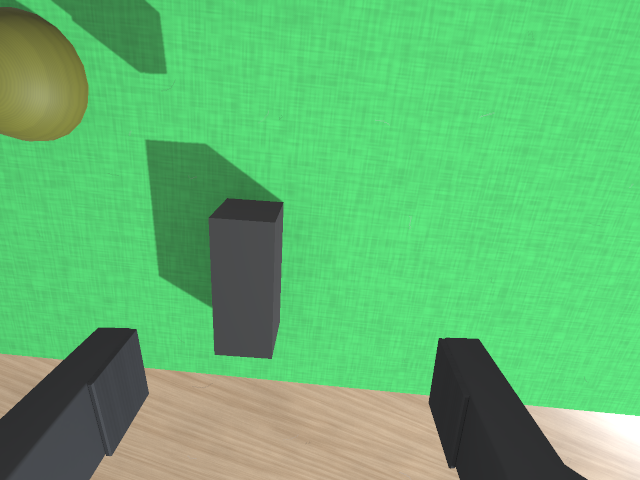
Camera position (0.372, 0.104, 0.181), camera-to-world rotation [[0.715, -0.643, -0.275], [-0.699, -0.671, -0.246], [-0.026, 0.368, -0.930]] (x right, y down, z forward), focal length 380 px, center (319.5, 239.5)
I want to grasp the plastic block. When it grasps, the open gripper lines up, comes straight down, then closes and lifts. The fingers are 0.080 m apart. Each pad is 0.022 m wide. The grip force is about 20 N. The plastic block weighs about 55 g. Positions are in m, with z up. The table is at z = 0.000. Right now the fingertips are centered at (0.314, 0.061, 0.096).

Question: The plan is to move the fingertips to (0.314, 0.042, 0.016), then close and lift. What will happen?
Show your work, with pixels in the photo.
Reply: Open fingertips: (251, 274) and (416, 279)
Their height above the table: 0.016 m
Way in: a finger hits the plastic block at (244, 310).
Answer: A finger hits the plastic block on the way in.

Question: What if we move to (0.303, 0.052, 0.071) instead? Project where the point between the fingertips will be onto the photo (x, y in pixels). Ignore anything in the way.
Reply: (293, 350)
